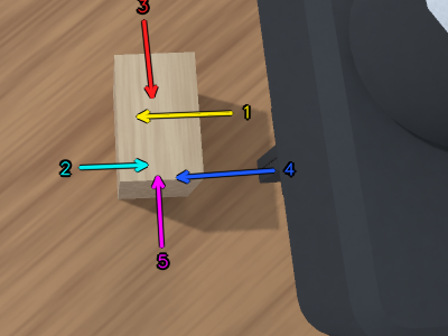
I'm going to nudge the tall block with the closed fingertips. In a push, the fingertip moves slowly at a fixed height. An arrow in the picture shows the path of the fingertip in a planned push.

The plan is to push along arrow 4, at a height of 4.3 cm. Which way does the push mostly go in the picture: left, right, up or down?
left

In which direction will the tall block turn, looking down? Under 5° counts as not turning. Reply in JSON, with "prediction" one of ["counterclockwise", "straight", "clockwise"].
{"prediction": "clockwise"}
